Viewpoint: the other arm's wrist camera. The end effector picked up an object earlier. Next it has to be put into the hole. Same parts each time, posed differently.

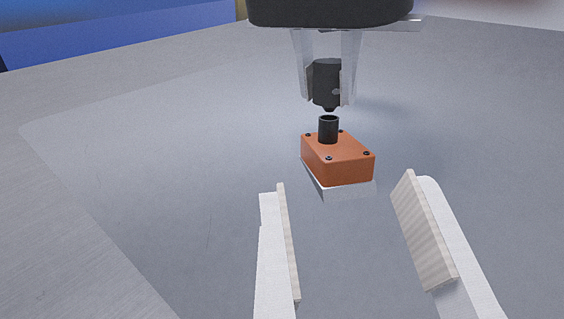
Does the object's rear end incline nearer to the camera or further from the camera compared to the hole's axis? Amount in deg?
0 degrees
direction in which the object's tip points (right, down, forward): [0.02, 0.90, 0.44]

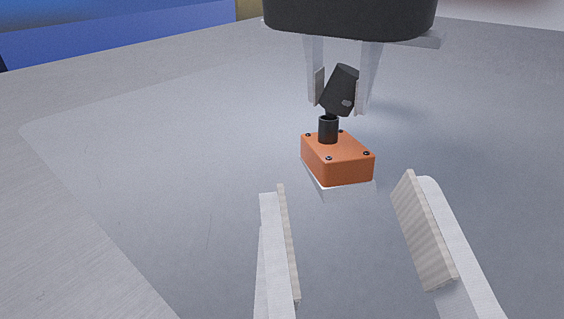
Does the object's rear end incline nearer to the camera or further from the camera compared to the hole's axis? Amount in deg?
nearer, 3 degrees
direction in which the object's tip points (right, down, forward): [-0.38, 0.78, 0.50]

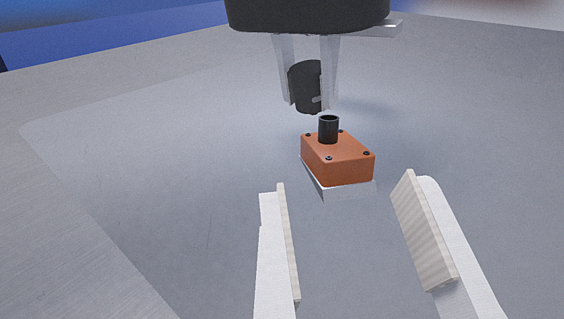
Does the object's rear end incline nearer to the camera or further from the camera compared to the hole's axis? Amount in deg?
nearer, 14 degrees
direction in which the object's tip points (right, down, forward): [0.20, 0.76, 0.62]

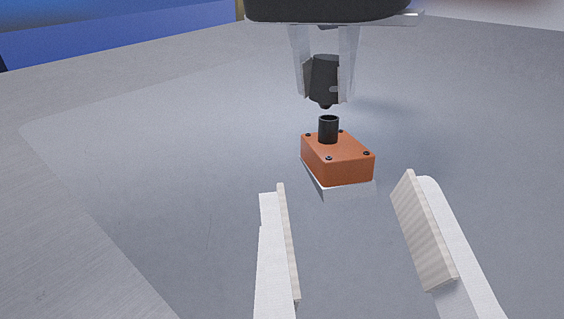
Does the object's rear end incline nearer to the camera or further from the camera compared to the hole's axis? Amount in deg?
nearer, 1 degree
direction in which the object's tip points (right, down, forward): [-0.06, 0.88, 0.47]

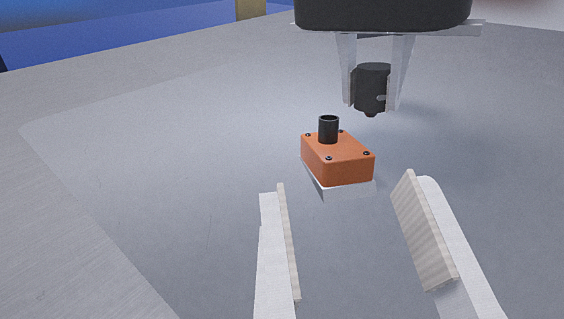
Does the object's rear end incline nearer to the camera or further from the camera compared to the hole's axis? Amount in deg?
nearer, 3 degrees
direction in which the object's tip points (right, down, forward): [0.04, 0.88, 0.48]

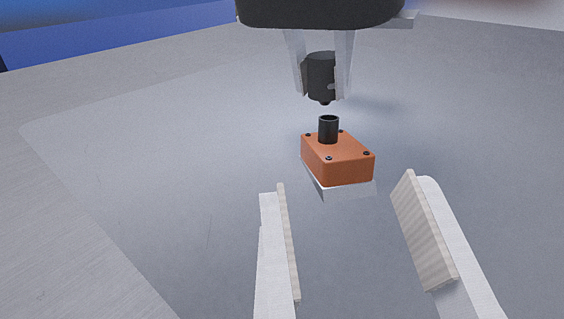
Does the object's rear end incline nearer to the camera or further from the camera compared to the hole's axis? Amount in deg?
nearer, 6 degrees
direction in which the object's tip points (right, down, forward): [0.07, 0.85, 0.52]

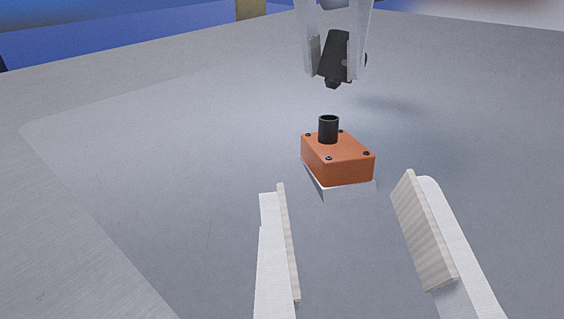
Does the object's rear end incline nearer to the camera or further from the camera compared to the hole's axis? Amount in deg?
further, 16 degrees
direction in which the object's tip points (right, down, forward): [-0.27, 0.94, 0.21]

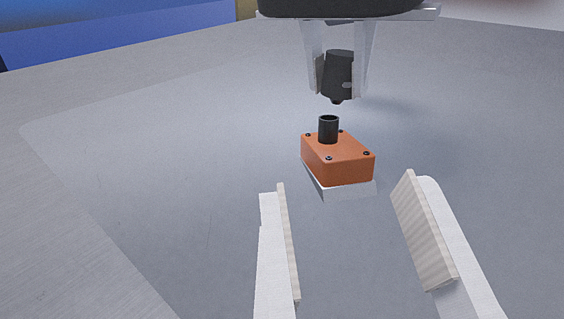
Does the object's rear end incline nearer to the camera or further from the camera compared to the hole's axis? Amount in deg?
nearer, 3 degrees
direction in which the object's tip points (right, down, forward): [-0.07, 0.87, 0.50]
